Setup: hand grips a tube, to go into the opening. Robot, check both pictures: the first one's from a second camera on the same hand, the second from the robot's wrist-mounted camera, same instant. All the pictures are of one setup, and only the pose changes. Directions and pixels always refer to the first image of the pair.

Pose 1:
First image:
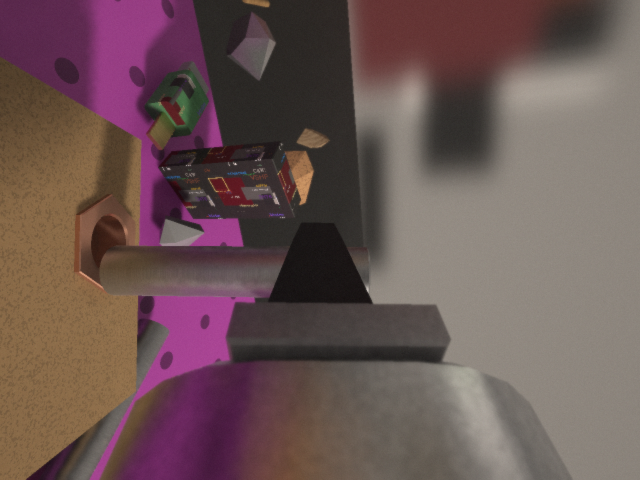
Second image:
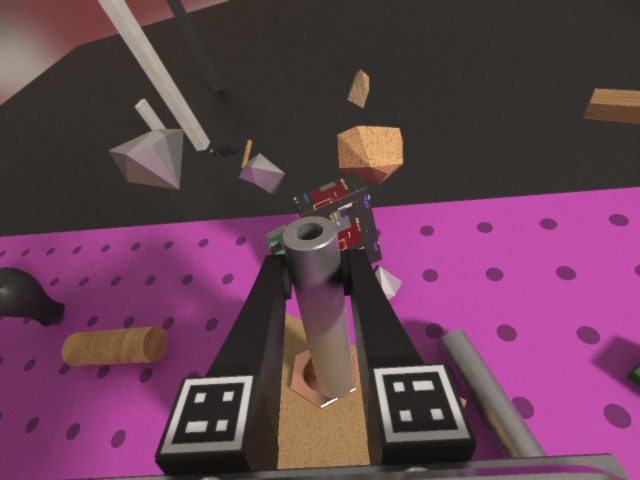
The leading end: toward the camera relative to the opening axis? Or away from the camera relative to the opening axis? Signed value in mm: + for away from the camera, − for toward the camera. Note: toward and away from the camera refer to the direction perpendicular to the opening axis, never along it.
-3
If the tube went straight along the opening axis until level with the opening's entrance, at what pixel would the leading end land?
[105, 270]
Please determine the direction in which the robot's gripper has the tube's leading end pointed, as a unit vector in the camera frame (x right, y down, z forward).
[-1.00, 0.00, 0.05]

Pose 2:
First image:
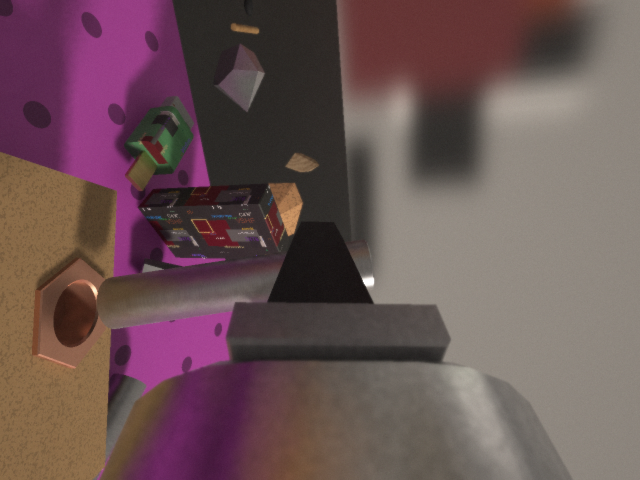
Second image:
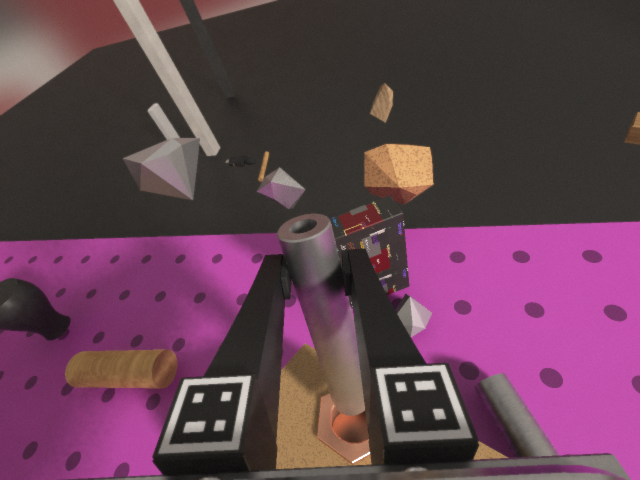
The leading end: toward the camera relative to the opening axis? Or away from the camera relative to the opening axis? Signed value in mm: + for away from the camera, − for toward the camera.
4
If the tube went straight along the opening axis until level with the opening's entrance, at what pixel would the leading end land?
[86, 302]
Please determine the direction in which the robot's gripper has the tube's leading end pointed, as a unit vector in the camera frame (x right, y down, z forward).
[-0.99, 0.15, 0.00]

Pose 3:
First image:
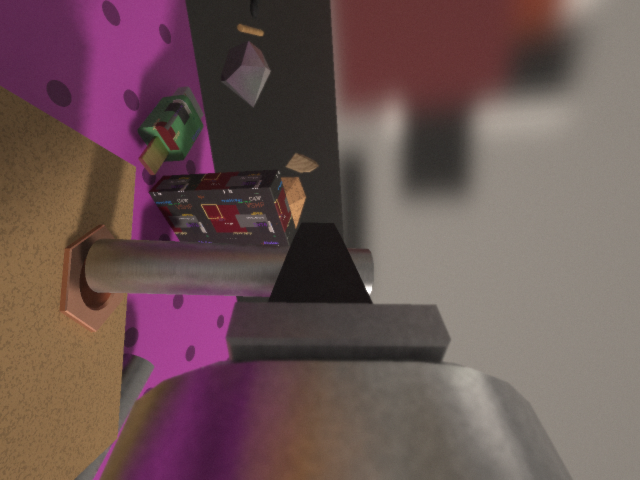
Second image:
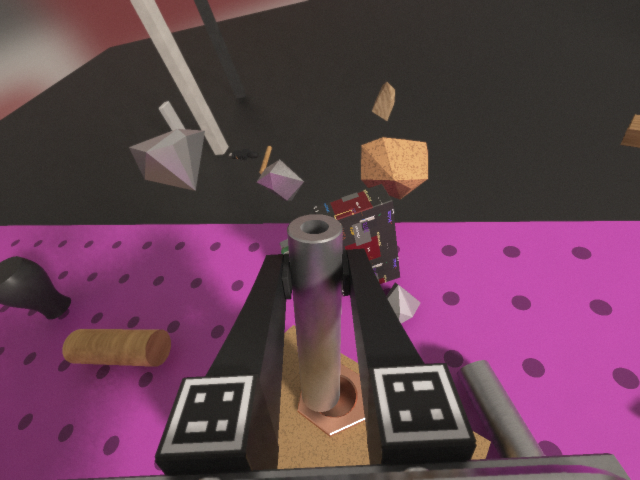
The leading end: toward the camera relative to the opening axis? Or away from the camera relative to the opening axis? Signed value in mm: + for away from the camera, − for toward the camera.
-5
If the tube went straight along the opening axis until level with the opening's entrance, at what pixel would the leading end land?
[93, 265]
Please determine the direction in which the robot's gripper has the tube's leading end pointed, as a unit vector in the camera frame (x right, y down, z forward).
[-1.00, -0.04, -0.08]

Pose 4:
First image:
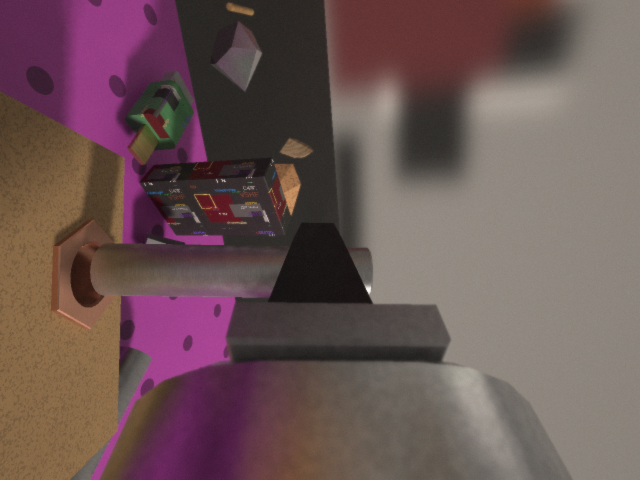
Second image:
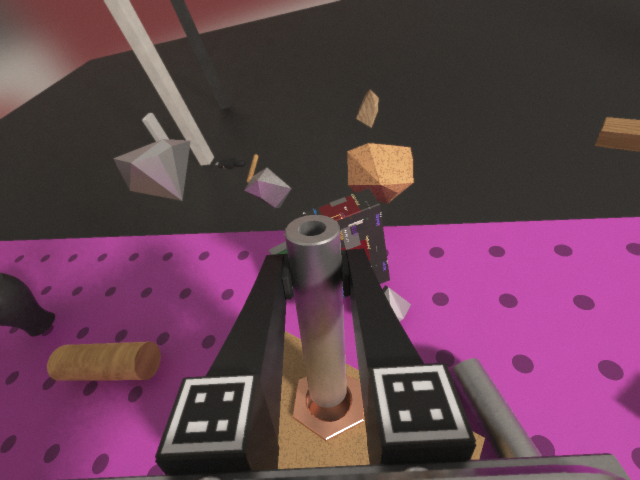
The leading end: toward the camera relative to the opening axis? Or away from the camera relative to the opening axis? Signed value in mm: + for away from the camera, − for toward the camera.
2
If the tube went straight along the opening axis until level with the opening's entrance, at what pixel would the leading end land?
[96, 269]
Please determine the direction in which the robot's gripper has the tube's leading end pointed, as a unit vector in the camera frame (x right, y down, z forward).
[-1.00, -0.02, -0.03]

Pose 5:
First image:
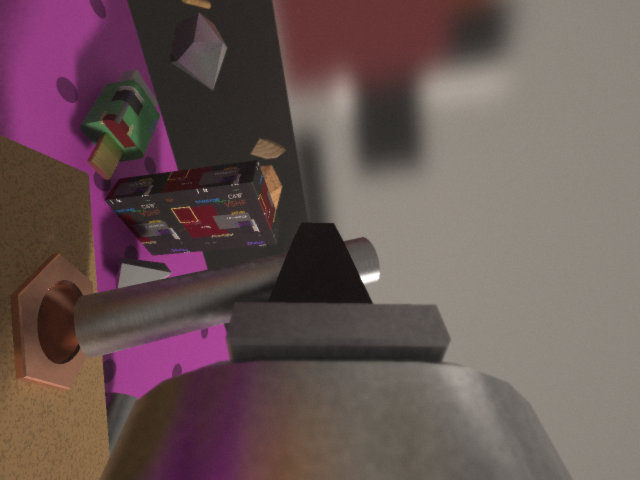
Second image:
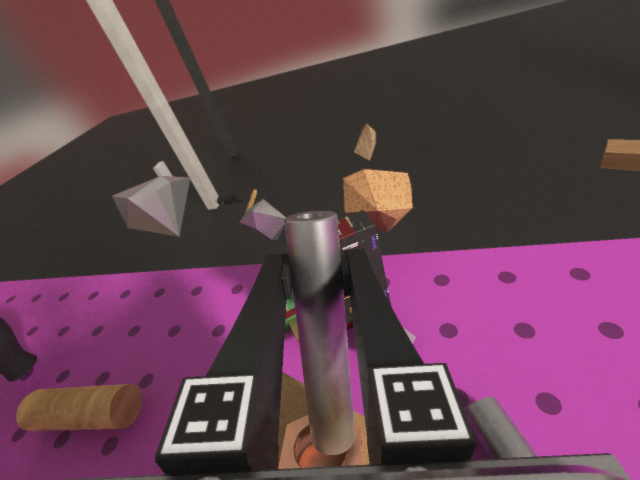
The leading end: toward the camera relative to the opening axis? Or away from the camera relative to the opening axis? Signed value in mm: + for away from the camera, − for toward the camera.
6
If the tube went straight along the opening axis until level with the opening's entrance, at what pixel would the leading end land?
[76, 327]
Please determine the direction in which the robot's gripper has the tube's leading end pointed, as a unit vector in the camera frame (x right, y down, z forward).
[-0.94, 0.19, -0.29]

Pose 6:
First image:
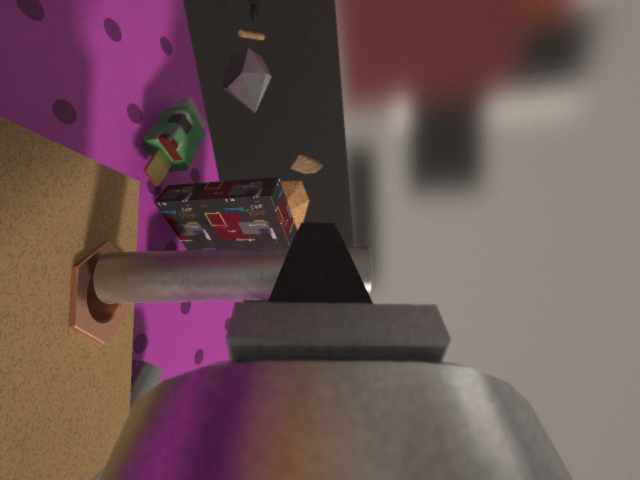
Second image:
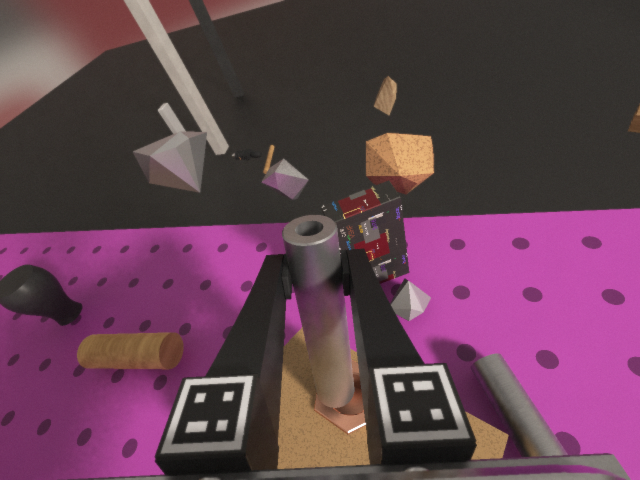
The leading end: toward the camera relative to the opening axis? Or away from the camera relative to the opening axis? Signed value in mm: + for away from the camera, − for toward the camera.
-5
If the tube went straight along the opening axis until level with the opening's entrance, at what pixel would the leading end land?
[101, 277]
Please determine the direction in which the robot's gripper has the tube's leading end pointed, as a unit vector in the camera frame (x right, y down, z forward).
[-1.00, 0.03, -0.01]
